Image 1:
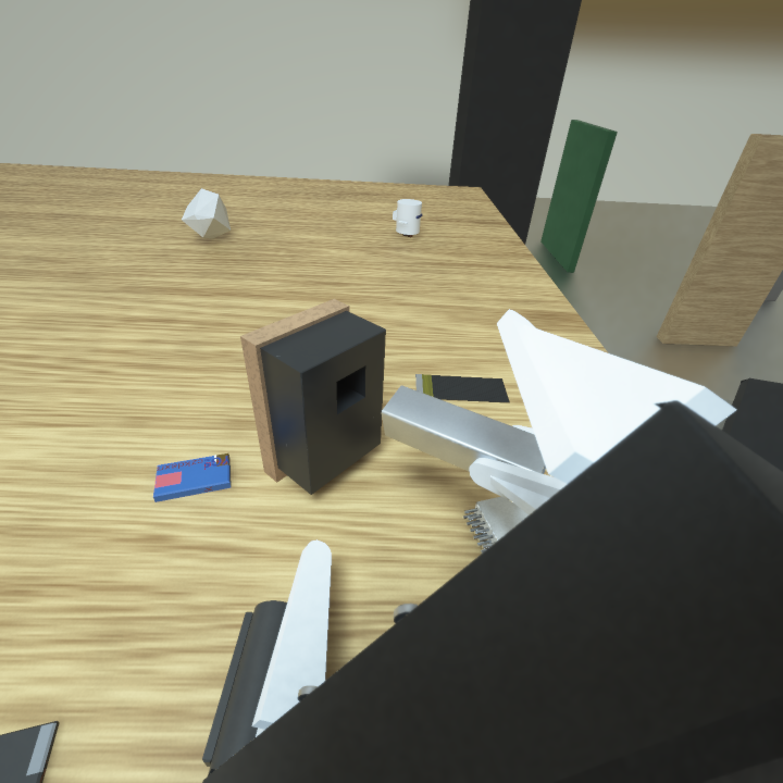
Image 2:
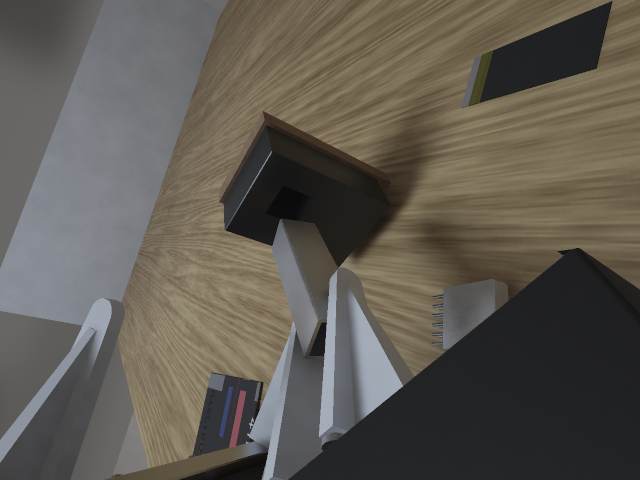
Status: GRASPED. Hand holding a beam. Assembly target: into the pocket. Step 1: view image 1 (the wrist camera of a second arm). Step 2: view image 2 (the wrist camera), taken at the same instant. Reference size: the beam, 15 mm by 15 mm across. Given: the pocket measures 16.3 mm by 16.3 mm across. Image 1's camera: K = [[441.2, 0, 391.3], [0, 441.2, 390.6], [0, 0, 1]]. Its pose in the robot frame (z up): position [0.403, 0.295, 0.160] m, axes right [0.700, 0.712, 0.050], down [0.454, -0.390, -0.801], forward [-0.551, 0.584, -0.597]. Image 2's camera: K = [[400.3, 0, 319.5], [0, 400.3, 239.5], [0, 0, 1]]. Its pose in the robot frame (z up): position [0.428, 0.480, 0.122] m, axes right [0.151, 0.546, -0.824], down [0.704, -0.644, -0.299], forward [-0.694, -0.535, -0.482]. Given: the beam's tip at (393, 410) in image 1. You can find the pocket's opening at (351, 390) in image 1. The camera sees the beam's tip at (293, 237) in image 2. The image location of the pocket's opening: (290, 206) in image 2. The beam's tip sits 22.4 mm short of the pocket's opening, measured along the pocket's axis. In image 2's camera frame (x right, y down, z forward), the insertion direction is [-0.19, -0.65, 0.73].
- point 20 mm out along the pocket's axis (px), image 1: (388, 412)
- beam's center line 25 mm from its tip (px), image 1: (454, 434)
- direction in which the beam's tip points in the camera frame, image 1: [-0.86, -0.33, 0.40]
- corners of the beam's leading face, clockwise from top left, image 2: (280, 218), (316, 223), (306, 254), (271, 250)
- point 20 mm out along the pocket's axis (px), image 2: (297, 235)
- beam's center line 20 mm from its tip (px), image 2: (305, 265)
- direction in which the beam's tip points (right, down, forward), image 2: [-0.26, -0.52, 0.82]
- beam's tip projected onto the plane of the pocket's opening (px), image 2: (286, 204)
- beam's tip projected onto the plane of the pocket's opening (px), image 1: (351, 385)
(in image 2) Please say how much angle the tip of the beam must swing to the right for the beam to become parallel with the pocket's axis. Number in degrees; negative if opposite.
5
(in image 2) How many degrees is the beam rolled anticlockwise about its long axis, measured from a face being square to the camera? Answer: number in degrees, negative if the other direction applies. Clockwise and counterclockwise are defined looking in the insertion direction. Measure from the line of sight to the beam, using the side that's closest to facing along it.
-34
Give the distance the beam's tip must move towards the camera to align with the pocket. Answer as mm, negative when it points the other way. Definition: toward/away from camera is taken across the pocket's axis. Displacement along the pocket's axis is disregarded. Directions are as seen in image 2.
-1.4
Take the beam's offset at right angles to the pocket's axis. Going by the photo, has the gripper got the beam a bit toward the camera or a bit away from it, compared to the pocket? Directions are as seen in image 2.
A bit toward the camera, 1.4 mm.
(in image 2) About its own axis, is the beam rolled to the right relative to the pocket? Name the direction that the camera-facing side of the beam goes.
no
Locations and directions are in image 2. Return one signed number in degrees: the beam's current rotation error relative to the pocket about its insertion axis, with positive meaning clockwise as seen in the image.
-13
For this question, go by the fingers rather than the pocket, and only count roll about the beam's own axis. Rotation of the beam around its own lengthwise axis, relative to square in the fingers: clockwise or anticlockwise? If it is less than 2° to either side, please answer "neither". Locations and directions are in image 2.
anticlockwise
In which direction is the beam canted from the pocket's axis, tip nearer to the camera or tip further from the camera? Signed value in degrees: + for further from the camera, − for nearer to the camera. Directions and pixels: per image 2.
8
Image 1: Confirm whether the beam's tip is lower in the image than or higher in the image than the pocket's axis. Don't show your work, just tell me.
higher
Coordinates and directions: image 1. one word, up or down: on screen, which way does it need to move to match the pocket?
down
